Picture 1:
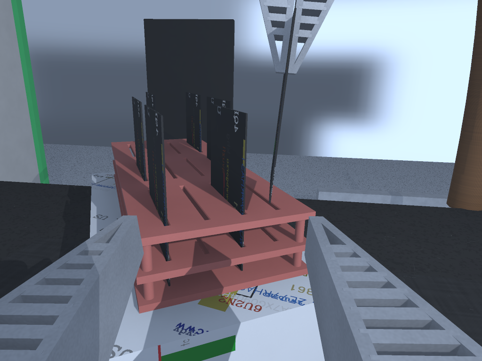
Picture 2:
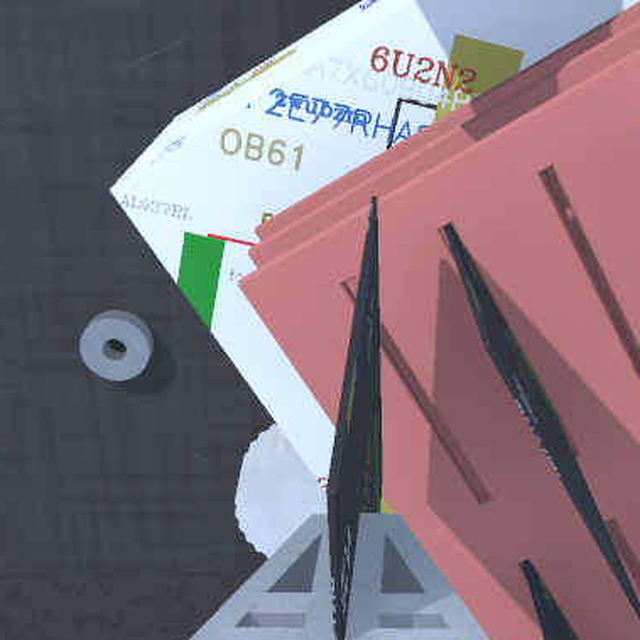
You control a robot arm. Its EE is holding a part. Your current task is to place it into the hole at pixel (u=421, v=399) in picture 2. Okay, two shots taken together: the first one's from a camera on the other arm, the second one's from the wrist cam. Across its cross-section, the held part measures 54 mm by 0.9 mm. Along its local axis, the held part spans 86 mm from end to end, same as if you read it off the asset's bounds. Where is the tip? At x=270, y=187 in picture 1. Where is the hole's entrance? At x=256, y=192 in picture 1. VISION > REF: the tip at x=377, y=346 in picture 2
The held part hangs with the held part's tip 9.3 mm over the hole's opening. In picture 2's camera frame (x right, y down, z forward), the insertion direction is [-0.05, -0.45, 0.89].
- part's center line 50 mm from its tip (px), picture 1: x=282, y=95
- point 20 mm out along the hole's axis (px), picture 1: x=257, y=161
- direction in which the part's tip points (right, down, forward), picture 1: [-0.10, 0.96, 0.27]
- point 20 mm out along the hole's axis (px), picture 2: x=430, y=450
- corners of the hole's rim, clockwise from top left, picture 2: x=342, y=284, x=354, y=278, x=491, y=500, x=481, y=505
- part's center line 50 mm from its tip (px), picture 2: x=362, y=509
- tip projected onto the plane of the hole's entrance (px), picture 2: x=376, y=326
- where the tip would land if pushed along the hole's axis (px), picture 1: x=269, y=202
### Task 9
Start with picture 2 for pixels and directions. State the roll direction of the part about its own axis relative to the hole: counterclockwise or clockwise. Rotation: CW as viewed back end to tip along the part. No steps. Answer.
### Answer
clockwise
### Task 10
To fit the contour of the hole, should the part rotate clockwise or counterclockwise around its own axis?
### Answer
counterclockwise
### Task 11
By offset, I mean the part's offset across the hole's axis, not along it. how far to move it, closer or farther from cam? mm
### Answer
farther, 16 mm
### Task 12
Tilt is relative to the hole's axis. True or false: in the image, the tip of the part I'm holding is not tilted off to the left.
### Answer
True
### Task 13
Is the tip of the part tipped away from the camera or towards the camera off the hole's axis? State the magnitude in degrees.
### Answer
towards, 1°
